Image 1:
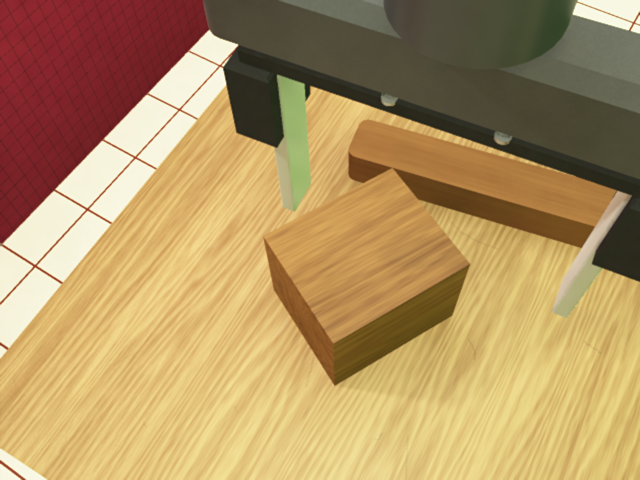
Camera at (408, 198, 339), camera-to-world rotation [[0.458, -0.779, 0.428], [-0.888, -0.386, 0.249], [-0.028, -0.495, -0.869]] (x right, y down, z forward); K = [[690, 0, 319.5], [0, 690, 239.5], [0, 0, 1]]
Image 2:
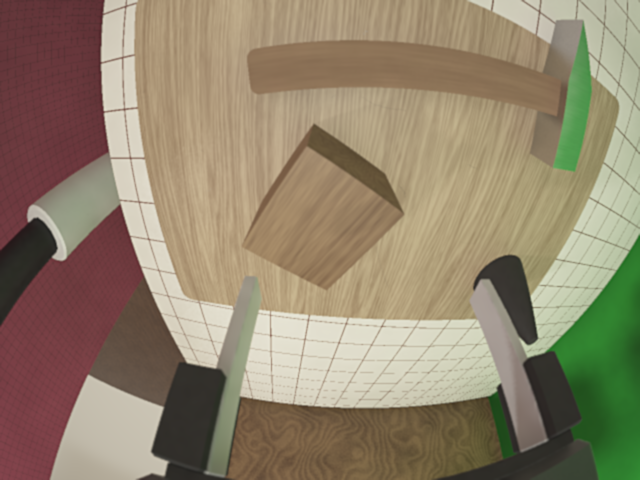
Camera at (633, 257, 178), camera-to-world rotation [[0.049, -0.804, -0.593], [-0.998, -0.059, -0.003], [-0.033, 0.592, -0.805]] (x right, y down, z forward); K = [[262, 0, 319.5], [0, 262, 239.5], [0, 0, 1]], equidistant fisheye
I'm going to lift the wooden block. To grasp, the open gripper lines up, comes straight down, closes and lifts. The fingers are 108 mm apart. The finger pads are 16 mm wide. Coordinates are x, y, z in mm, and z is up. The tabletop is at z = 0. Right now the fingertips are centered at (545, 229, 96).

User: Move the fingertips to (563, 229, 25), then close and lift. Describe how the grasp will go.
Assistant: A finger hits the wooden block on the way in.

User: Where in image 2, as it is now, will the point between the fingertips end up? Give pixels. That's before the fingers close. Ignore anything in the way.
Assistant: (365, 190)
